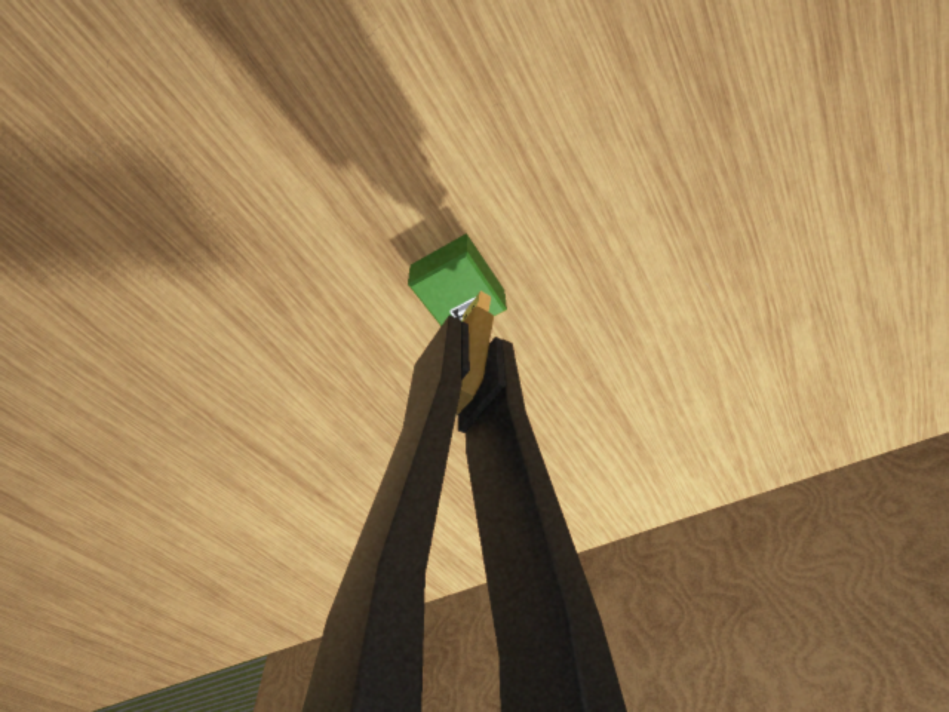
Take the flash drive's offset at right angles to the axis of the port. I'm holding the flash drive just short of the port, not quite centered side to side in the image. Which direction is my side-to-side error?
Rightward.
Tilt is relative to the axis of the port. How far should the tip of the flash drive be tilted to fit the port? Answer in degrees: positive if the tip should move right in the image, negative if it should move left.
-9.3°
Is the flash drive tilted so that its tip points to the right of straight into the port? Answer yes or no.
yes
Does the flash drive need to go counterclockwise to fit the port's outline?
No
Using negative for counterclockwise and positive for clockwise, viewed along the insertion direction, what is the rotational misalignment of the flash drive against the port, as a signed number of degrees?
-28.2°
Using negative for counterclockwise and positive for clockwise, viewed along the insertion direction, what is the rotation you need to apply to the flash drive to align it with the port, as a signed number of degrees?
+28.2°
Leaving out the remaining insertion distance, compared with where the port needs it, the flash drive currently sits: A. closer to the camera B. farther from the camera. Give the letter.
A
